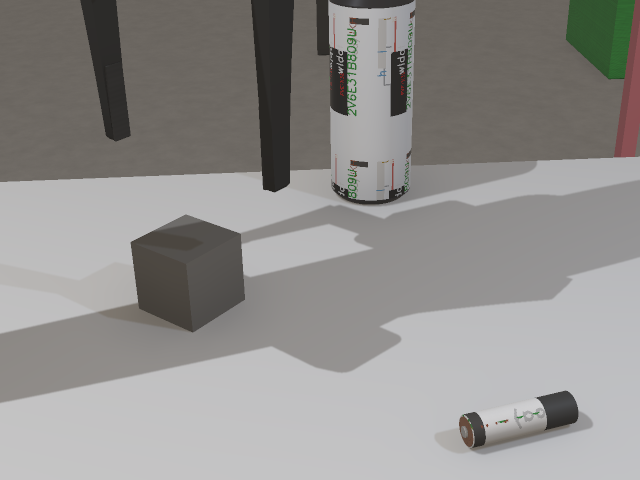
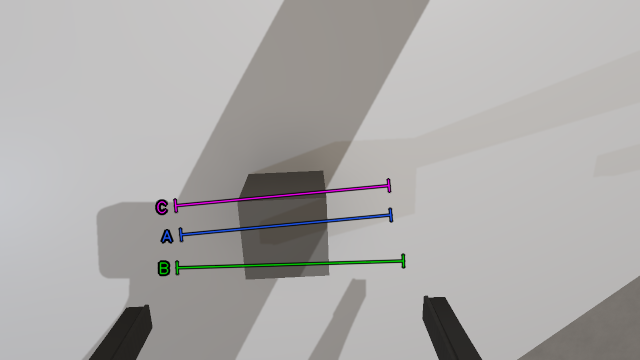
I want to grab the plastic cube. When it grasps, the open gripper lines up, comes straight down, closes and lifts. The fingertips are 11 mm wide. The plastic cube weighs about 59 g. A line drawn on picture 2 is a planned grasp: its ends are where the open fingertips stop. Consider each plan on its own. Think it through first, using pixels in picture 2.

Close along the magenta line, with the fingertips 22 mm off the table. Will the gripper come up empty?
Open fingertips: [175, 205] and [388, 185]
Way in: clear.
The fingers overlap it by 19 mm from their tips.
Width at the pads: 40 mm
Once gripped, the pads press on it head-on.
Weight: about 59 g
Center of mass: [286, 221], 17 mm horizontally from the middle of where it's gripped
The pads can hold that.
Answer: No.

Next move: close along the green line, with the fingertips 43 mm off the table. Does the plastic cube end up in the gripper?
Open fingertips: [177, 267] and [403, 260]
Way in: clear.
Between the pads: nothing. They close 3 mm short of it.
Answer: No.
